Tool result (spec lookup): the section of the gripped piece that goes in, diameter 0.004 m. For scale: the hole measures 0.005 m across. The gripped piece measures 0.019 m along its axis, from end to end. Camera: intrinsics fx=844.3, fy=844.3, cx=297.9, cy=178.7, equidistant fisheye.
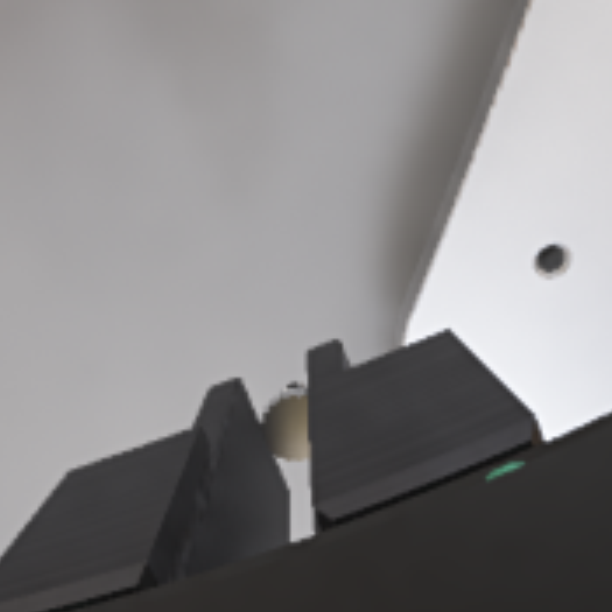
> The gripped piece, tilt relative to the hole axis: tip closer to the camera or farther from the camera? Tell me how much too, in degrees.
19.5° farther
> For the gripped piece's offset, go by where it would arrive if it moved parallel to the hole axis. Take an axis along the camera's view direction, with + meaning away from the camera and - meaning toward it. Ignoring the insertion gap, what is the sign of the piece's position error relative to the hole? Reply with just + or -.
+
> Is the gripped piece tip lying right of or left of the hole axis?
left
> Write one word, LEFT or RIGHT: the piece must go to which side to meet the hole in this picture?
RIGHT
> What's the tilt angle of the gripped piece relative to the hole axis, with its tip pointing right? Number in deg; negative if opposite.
-5.2
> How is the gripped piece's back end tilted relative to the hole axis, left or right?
right
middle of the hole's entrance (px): (552, 260)
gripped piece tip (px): (296, 393)
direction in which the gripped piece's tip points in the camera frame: [0.00, 0.00, 1.00]
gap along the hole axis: 9 mm
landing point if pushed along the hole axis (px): (295, 363)
